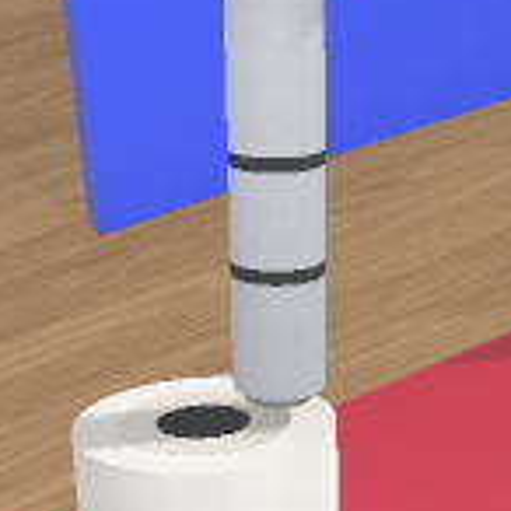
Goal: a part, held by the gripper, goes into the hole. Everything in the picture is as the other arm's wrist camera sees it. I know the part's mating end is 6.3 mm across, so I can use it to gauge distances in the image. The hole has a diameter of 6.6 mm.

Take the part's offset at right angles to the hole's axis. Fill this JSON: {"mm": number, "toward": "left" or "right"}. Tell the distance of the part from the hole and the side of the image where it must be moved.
{"mm": 5.3, "toward": "left"}

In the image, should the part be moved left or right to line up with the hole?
Left
